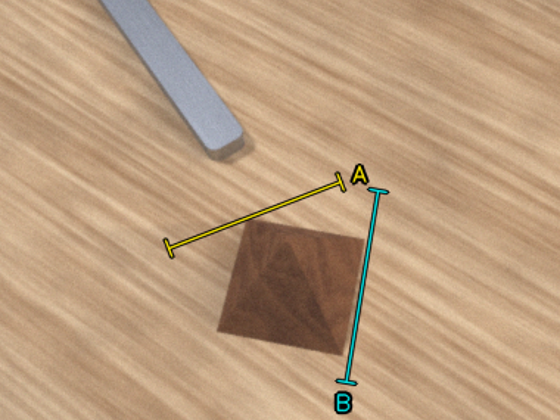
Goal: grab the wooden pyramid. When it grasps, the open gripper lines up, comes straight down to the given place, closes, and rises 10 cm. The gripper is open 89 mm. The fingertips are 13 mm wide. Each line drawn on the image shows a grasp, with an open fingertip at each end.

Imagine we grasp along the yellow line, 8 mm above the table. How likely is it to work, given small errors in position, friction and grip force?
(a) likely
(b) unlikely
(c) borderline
b
